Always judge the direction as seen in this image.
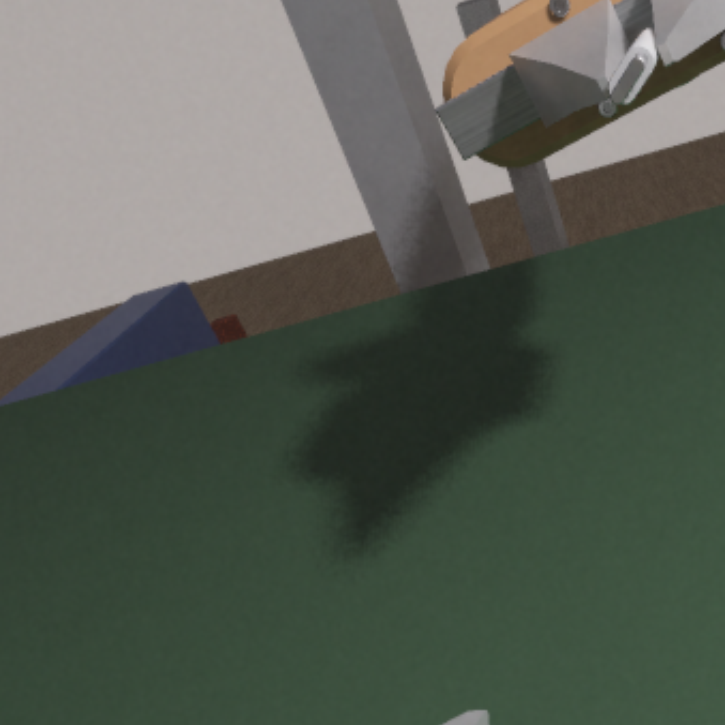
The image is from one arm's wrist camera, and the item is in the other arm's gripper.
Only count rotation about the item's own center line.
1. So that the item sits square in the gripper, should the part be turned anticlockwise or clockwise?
Clockwise

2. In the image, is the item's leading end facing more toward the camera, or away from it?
Toward
